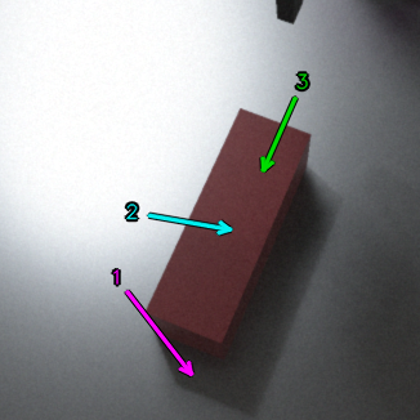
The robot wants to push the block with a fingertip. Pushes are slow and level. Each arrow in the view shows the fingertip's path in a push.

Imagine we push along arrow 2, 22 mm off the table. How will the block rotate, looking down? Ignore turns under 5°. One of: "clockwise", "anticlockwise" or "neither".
neither
